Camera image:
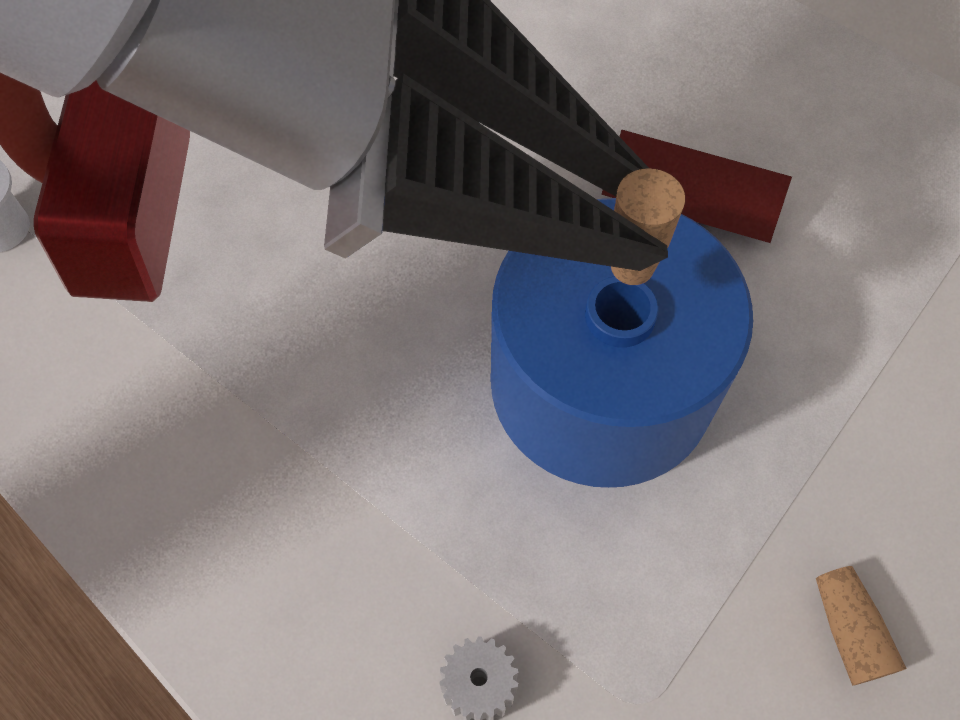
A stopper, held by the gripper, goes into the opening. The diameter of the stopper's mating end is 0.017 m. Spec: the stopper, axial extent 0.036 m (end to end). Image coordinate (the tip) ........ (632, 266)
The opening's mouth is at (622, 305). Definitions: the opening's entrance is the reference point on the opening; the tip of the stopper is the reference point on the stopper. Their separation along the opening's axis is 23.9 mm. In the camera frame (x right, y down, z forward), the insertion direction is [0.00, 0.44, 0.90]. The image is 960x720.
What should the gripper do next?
It's lined up and straight, so guide it straight in.
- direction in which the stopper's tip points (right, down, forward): [0.00, 0.44, 0.90]
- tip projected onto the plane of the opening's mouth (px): (622, 305)
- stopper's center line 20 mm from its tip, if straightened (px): (642, 229)
